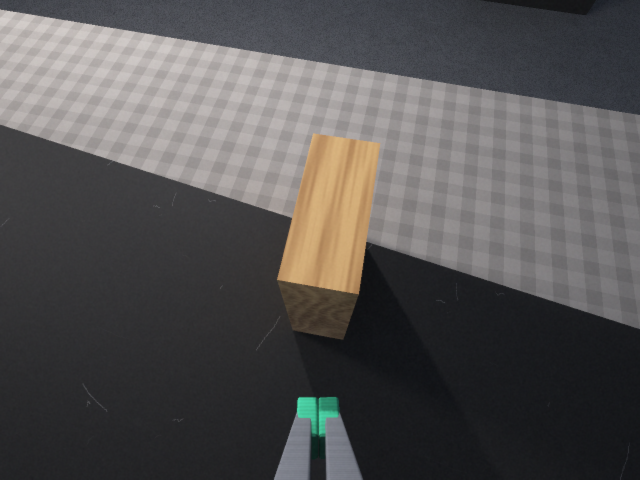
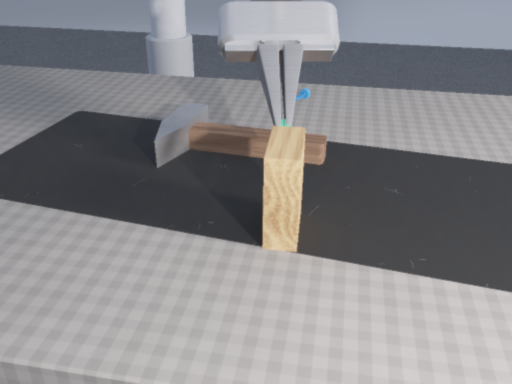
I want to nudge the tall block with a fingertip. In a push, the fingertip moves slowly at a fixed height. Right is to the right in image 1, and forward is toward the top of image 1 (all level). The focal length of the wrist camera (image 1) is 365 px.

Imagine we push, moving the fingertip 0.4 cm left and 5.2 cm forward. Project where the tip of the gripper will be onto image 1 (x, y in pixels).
(307, 265)

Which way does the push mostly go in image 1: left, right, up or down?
up

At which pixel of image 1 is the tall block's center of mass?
(330, 250)

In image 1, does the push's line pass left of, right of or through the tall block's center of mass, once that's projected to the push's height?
Left of it

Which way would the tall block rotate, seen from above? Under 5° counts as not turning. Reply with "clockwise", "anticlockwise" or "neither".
clockwise

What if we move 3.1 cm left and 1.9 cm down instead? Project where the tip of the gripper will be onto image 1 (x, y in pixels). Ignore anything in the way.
(238, 408)

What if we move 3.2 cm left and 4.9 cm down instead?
(248, 409)

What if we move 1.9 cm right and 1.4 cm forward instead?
(370, 363)

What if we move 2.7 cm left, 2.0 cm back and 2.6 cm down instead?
(247, 467)

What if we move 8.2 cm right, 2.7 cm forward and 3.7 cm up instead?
(609, 299)

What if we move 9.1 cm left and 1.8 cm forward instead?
(64, 354)

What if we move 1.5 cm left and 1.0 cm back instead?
(273, 443)
